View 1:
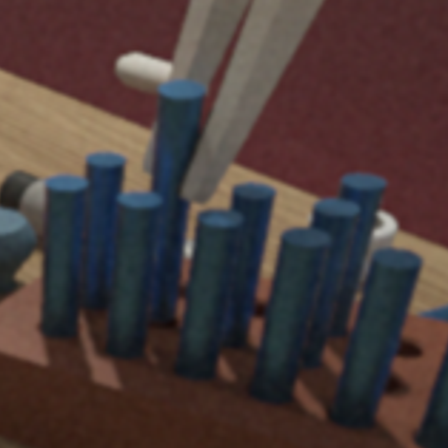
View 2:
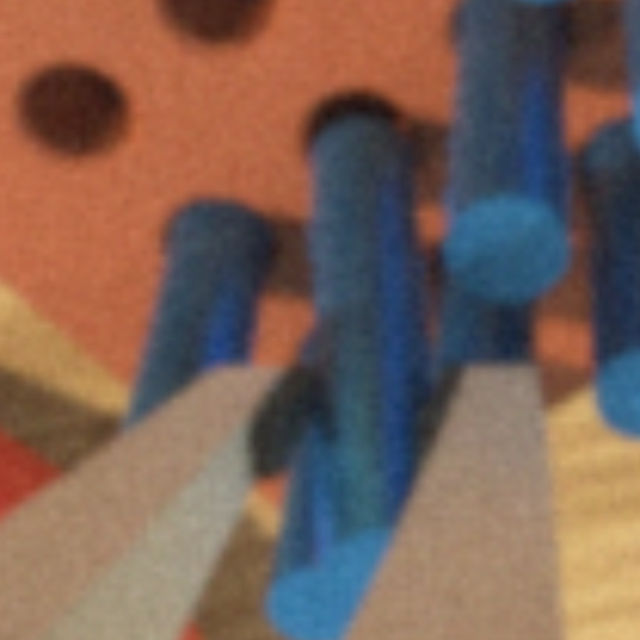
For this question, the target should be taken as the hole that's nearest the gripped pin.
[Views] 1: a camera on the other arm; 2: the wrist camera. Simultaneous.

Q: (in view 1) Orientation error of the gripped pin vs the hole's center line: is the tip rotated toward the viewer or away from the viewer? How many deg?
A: 6° away
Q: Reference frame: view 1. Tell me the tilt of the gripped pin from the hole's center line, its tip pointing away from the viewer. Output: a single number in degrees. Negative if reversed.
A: 6
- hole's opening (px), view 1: (160, 318)
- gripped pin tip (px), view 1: (158, 311)
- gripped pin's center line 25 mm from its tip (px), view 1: (168, 218)
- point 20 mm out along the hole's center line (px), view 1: (169, 242)
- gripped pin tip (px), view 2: (363, 162)
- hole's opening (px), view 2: (360, 141)
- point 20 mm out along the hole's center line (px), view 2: (345, 259)
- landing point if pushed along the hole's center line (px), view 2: (364, 150)
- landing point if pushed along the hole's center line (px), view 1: (157, 319)
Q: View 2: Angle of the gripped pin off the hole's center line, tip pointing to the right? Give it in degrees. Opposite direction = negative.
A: -6
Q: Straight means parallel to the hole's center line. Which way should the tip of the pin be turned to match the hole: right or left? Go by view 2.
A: Right
